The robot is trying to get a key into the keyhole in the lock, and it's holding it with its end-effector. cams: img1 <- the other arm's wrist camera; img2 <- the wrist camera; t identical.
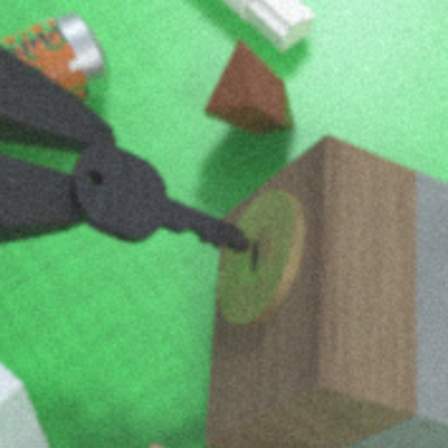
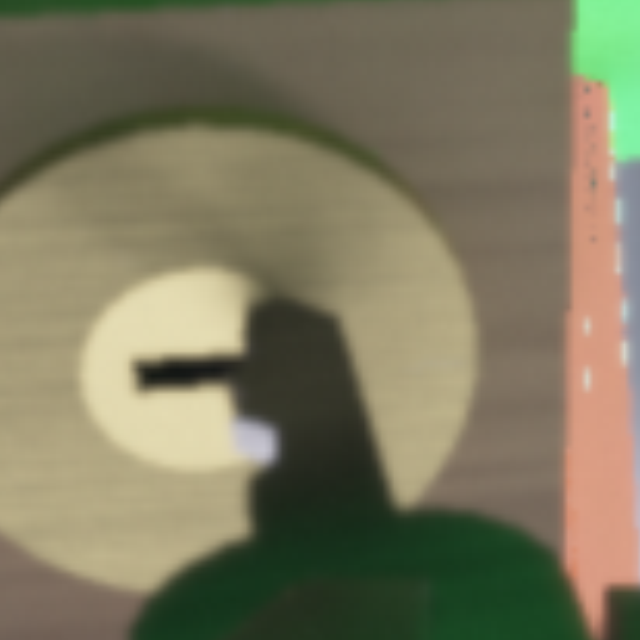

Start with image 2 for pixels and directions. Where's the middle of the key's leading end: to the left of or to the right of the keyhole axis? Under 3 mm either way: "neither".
Right
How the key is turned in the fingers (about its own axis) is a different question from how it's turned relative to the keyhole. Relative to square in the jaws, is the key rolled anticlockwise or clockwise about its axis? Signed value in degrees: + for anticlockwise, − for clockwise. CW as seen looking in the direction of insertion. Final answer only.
6
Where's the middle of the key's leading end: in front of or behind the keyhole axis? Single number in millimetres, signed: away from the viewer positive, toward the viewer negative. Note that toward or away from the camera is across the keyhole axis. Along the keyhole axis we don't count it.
-3.4
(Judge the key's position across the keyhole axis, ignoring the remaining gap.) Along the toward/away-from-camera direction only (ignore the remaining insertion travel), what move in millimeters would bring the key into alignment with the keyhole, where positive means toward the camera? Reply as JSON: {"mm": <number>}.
{"mm": -3.4}
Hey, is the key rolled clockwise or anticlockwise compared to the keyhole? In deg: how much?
Anticlockwise, 5 degrees
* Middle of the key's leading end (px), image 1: [247, 247]
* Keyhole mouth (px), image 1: [255, 256]
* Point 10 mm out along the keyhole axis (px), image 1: [217, 243]
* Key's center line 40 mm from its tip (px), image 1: [90, 180]
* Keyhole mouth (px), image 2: [201, 371]
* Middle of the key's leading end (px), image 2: [268, 315]
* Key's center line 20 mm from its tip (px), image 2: [322, 521]
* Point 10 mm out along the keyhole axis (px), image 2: [209, 473]
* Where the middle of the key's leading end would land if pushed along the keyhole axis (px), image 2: [268, 313]
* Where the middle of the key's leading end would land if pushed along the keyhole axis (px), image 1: [247, 247]
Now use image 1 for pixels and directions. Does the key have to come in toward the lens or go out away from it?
in
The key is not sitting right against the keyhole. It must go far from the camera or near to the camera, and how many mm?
Near to the camera, by 5.2 mm.
